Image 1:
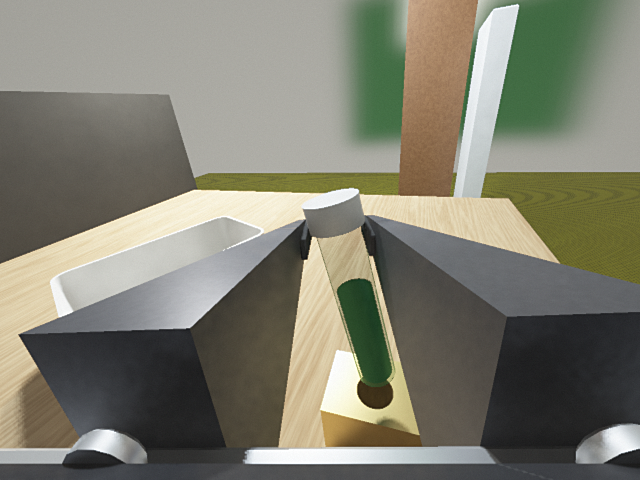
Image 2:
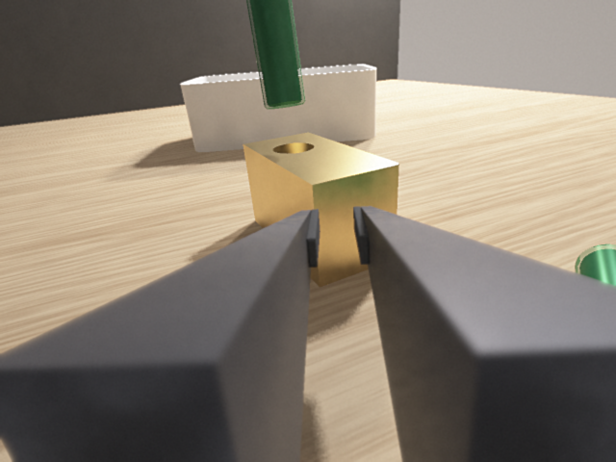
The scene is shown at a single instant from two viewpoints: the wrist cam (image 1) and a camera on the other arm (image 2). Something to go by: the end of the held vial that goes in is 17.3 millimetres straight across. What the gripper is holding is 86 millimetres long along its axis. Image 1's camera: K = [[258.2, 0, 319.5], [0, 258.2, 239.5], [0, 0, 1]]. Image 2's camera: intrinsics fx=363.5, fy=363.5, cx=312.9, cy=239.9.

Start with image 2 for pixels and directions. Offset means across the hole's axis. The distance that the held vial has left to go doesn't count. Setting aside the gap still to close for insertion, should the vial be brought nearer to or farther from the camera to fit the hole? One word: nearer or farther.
farther
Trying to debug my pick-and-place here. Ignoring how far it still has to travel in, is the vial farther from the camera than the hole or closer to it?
Closer
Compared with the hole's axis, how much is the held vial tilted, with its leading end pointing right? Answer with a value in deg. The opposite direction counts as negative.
3
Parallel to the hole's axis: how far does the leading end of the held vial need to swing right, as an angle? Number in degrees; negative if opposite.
-3
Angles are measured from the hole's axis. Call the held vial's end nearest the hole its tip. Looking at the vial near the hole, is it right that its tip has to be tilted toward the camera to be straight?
No
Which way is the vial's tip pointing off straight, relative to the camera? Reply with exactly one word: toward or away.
toward
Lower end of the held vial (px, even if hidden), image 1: (376, 371)
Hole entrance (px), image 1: (374, 390)
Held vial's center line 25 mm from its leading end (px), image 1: (365, 330)
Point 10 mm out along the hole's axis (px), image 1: (374, 377)
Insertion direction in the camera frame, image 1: [0.08, 0.89, 0.45]
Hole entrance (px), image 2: (293, 148)
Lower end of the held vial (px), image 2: (285, 106)
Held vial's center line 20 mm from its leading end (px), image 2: (277, 53)
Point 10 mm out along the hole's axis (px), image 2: (291, 124)
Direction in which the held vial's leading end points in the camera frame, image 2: [0.14, 0.95, 0.29]
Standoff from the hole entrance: 18.0 mm
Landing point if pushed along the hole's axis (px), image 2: (289, 149)
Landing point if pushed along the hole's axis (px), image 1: (376, 395)
